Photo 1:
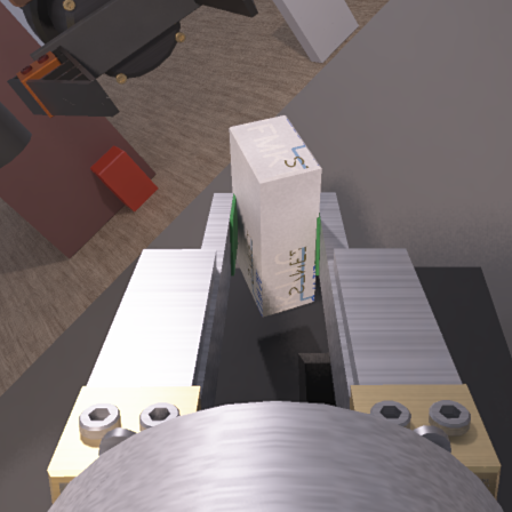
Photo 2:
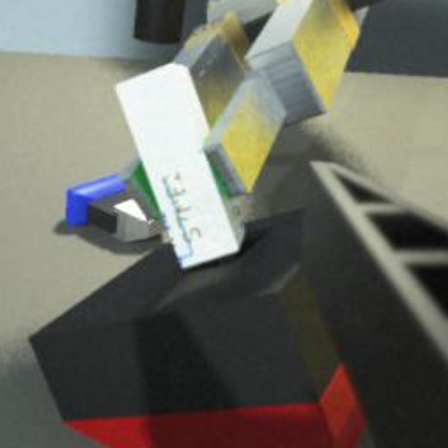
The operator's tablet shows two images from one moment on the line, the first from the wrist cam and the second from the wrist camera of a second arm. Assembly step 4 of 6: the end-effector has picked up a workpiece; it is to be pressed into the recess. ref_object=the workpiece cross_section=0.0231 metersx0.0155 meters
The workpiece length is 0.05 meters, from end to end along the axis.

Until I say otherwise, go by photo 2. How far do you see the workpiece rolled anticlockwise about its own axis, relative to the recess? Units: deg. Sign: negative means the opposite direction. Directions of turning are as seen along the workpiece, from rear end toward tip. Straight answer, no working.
+21
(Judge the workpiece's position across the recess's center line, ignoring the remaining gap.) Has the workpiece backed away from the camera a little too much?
No
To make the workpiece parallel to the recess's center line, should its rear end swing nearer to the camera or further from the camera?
nearer
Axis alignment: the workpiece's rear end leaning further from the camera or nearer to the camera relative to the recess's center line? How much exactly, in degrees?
further, 2°
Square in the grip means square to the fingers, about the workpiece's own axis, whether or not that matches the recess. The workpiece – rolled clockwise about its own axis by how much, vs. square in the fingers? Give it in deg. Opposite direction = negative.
-21
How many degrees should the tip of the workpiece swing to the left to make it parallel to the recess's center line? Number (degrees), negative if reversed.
-1
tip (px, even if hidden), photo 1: (273, 281)
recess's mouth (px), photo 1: (351, 407)
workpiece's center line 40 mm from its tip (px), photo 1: (273, 176)
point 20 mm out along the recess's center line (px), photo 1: (356, 359)
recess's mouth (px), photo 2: (221, 251)
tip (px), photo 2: (215, 250)
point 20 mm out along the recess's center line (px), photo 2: (199, 195)
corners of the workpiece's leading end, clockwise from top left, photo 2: (197, 248), (244, 233), (237, 251), (184, 268)
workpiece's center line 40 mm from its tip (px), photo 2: (165, 110)
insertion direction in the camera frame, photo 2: [0.36, 0.93, 0.10]
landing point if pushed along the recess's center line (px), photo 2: (228, 282)
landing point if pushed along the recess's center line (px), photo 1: (273, 303)
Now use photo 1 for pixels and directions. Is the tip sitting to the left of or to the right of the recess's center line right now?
left
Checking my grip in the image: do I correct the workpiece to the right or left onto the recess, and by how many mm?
Right, 23 mm
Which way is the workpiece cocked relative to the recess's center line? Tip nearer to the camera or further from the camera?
further
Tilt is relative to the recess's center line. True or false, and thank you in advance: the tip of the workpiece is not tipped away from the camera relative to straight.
False
